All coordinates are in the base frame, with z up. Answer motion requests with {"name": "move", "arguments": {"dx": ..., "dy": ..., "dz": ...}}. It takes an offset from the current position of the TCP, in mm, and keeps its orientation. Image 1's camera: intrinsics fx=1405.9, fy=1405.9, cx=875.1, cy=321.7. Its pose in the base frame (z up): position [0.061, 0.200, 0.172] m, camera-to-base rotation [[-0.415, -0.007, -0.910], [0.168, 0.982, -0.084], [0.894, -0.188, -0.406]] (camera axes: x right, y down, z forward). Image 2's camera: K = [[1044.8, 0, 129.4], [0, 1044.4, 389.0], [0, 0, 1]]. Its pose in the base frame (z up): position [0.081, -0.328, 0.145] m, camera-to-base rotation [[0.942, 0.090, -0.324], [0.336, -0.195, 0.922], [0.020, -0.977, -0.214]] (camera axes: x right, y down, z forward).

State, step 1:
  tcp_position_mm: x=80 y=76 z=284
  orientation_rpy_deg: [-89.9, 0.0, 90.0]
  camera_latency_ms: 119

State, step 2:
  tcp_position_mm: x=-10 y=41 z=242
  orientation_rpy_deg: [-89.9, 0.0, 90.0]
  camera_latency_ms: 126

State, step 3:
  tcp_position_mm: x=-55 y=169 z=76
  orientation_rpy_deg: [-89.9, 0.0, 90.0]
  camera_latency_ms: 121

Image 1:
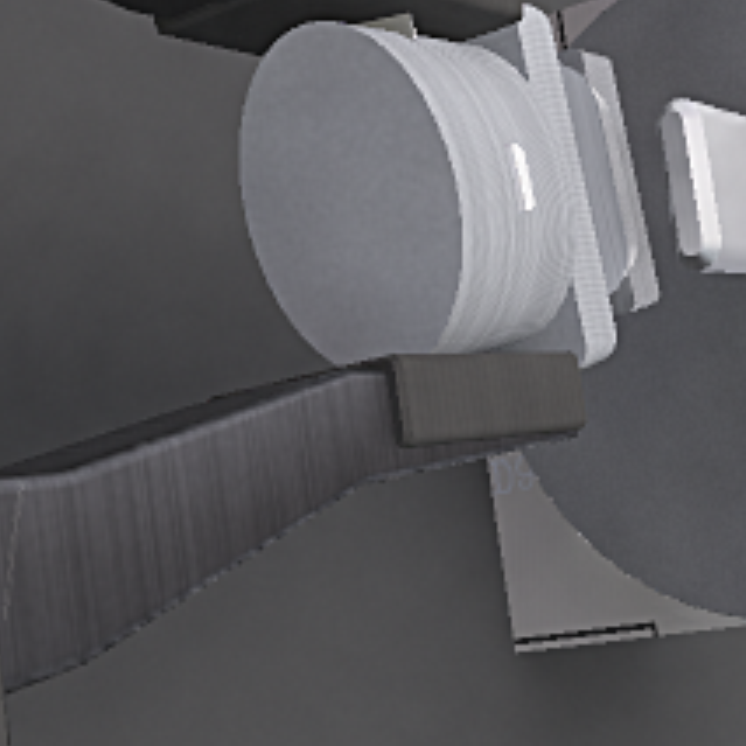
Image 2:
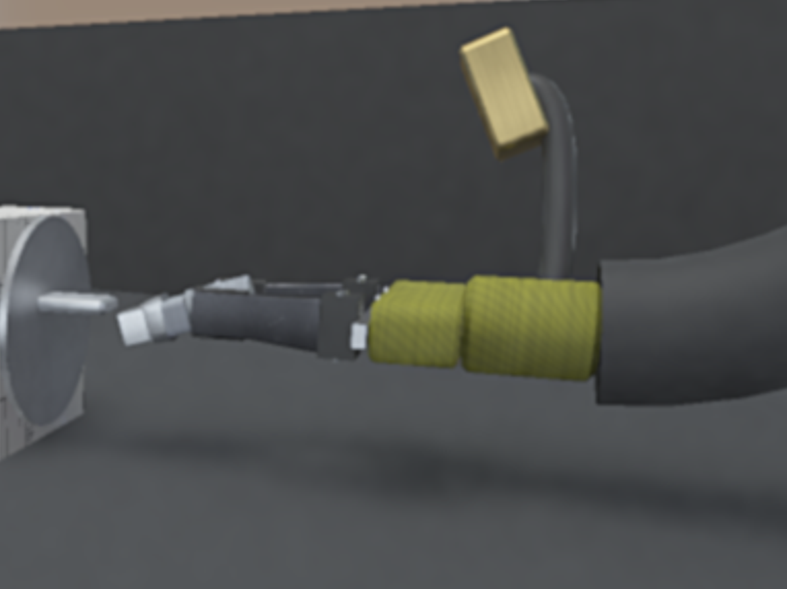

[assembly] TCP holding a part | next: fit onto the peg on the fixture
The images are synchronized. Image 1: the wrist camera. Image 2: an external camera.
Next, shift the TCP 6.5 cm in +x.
{"name": "move", "arguments": {"dx": 65, "dy": 0, "dz": 0}}
